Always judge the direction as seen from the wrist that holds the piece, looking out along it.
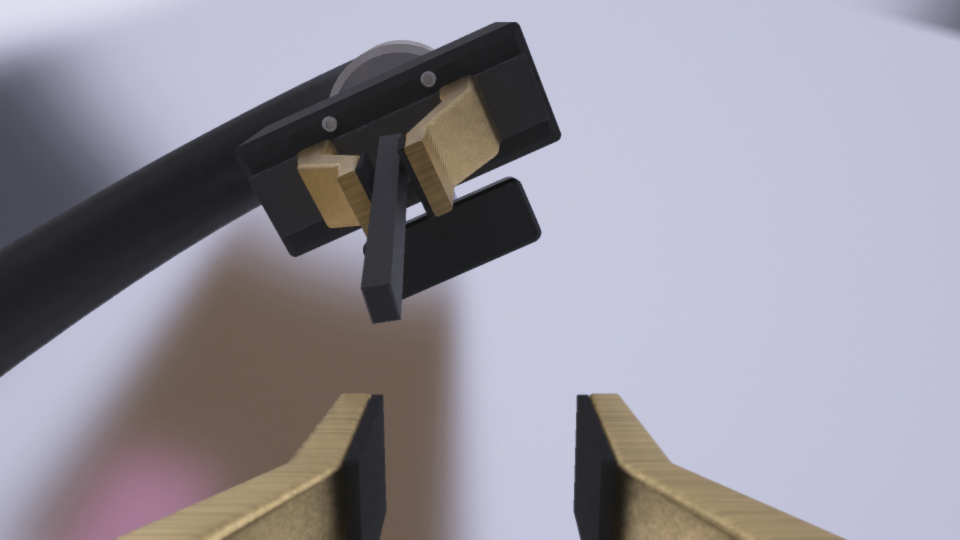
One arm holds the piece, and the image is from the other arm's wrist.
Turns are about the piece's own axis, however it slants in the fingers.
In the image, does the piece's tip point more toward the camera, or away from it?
Toward

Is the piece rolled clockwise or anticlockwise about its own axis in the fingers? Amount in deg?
Anticlockwise, 13°

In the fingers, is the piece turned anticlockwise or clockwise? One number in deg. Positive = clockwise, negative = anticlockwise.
-13
